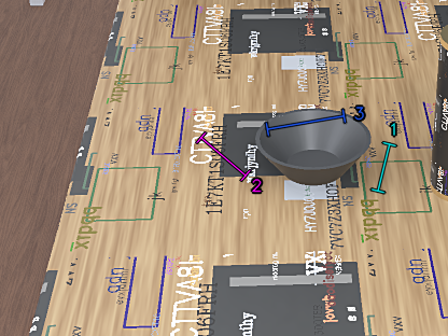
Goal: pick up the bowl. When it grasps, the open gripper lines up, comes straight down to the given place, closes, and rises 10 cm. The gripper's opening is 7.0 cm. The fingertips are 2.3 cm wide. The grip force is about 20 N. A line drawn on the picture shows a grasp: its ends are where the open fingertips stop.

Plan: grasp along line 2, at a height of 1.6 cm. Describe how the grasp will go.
The fingers miss it, and close on air.
